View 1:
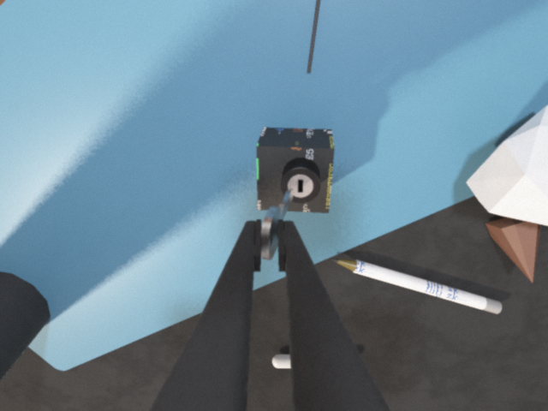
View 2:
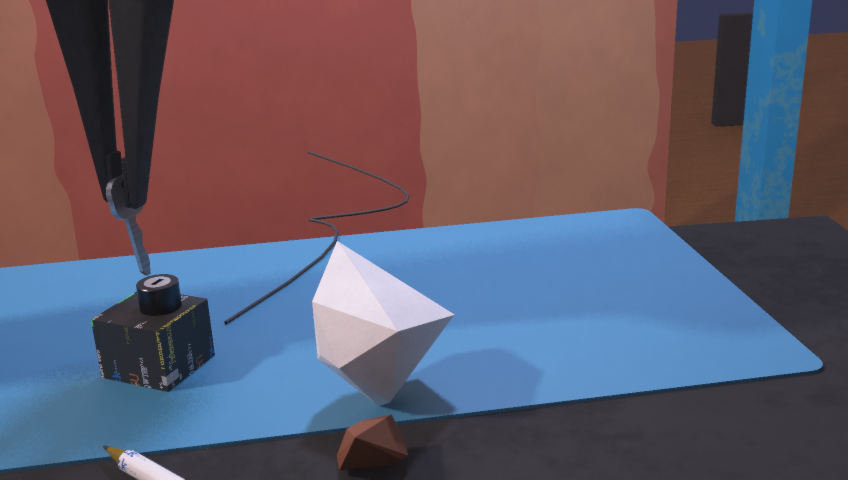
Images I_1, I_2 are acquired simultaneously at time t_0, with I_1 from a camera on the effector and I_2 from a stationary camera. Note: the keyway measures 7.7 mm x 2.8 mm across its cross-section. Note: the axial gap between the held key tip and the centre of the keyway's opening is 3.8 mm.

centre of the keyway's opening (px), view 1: x=300, y=186
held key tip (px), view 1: x=291, y=190
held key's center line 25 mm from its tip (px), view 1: x=280, y=214
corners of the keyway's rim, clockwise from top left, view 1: x=298, y=179, x=303, y=179, x=302, y=192, x=297, y=192
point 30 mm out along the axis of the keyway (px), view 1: x=298, y=215
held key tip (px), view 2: x=147, y=274
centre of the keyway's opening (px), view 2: x=157, y=282
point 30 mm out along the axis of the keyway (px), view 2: x=148, y=226
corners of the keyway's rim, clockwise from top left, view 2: x=150, y=284, x=159, y=278, x=164, y=279, x=154, y=285
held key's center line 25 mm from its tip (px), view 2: x=134, y=227
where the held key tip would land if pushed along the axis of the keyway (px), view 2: x=148, y=281
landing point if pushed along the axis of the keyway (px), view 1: x=291, y=187

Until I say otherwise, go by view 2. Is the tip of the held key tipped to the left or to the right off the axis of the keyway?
right

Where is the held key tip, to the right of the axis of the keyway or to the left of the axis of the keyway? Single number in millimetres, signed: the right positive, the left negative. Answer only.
-3.9

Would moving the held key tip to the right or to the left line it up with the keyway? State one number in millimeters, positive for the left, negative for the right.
-3.9

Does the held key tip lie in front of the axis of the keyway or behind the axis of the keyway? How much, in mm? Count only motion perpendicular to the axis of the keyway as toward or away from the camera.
behind, 2.3 mm

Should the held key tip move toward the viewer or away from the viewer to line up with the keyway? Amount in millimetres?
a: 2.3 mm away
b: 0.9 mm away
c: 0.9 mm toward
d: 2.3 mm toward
d

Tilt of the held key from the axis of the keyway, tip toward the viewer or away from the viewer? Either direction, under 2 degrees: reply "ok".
toward

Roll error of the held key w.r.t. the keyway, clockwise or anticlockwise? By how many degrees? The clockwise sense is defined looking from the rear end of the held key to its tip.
0 degrees
